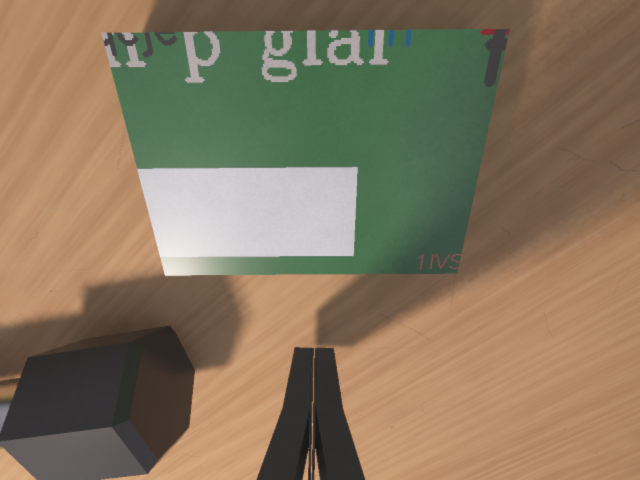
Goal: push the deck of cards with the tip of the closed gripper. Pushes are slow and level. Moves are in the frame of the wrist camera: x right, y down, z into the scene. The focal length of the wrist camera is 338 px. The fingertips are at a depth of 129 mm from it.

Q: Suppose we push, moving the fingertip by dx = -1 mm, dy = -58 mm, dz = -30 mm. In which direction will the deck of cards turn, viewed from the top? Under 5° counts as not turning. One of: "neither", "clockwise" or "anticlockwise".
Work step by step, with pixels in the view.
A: The push goes from (313, 365) to (310, 206).
In the view, it goes mostly up.
The center of mass is at (309, 163).
The push's line passes through the center of mass.
Pushing up, through the center of mass, slides it with almost no turn.
Answer: neither
